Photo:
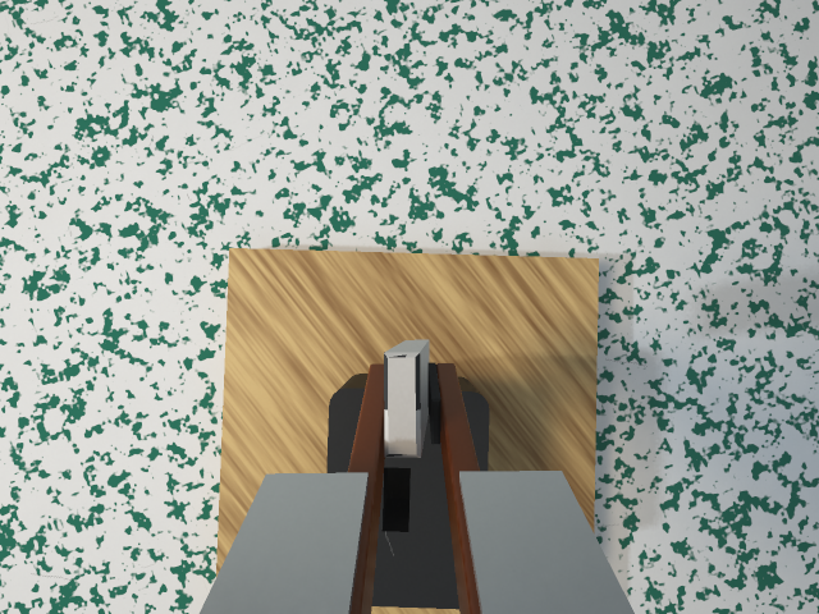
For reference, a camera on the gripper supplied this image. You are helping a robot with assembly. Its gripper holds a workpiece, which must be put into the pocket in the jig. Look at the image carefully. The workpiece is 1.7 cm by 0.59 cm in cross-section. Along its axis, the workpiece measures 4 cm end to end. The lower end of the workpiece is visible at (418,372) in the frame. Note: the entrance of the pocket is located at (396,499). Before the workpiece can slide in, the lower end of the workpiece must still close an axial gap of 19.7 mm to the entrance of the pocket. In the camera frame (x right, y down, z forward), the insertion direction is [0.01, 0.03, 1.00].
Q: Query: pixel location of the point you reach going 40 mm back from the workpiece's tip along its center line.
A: (401,405)
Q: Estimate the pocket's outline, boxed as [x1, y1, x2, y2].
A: [382, 467, 410, 532]
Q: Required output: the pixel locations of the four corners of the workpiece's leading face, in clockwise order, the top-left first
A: (409,342), (426,342), (427,403), (409,403)
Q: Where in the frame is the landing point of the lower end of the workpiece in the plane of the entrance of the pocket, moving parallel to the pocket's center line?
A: (417,364)
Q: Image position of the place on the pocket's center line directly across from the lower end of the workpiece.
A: (393,533)
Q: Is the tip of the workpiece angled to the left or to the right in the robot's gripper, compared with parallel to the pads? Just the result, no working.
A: right
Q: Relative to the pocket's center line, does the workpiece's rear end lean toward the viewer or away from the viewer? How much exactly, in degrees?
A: 0°
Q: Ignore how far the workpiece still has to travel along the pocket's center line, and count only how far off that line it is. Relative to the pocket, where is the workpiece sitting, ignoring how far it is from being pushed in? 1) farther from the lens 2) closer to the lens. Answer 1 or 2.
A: 2
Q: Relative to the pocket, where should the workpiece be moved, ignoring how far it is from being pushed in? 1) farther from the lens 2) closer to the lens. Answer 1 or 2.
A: 1
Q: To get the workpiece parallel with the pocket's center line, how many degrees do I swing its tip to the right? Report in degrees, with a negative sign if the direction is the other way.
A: -5
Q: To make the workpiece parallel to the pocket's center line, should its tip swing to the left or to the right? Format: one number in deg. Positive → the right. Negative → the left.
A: -5
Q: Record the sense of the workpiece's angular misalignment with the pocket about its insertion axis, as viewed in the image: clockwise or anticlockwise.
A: anticlockwise
